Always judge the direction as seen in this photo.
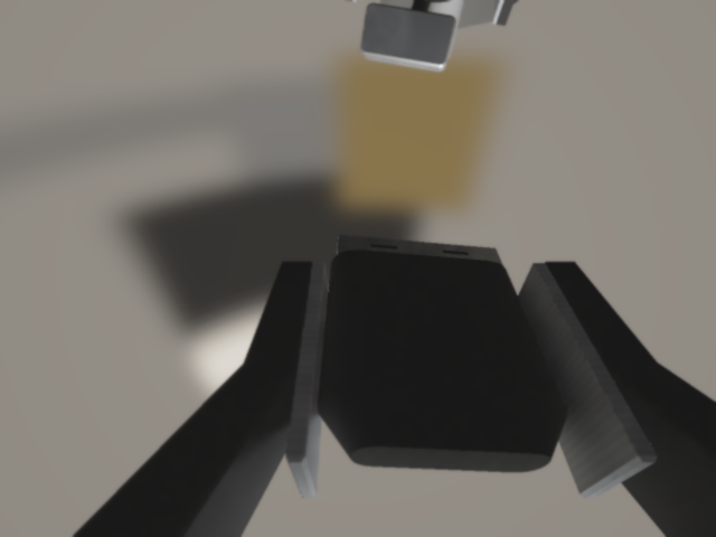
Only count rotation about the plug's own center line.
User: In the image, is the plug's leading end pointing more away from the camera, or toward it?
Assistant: away
